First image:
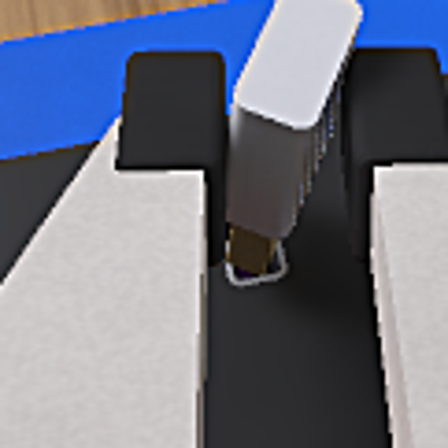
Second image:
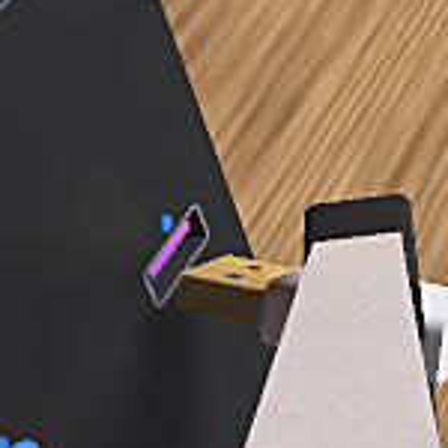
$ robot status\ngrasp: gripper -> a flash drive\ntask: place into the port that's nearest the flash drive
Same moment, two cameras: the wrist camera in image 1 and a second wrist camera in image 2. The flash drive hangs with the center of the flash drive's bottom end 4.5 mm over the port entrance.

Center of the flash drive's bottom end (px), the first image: (264, 223)
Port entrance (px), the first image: (246, 224)
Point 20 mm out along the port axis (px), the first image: (245, 138)
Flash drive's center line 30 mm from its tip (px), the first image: (294, 76)
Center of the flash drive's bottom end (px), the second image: (202, 280)
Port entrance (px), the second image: (177, 254)
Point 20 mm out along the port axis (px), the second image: (317, 274)
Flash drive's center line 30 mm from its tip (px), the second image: (426, 330)
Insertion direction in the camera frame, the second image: [-0.92, -0.10, 0.38]
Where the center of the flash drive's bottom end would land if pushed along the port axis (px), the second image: (172, 275)
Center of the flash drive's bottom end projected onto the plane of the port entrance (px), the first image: (264, 240)
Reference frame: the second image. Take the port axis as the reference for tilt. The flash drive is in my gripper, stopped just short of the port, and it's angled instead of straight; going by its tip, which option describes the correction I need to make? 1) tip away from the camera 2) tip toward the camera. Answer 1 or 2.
1
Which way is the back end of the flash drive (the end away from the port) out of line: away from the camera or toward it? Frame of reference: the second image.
Away from the camera
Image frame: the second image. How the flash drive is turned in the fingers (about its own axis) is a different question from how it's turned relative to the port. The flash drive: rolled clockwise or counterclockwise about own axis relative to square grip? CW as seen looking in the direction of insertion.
Clockwise
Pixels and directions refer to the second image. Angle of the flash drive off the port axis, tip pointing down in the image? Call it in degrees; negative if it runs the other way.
-4
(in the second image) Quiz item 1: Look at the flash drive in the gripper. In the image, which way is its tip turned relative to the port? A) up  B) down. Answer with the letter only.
A
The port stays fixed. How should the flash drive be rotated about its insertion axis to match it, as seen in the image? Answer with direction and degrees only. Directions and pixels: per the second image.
counterclockwise 34 degrees
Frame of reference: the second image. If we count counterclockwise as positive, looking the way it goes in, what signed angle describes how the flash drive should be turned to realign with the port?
34°
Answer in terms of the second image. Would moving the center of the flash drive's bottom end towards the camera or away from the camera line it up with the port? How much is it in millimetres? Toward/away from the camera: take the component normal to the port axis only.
Away, 0.4 mm
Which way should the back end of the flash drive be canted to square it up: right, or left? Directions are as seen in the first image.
It should be canted left.
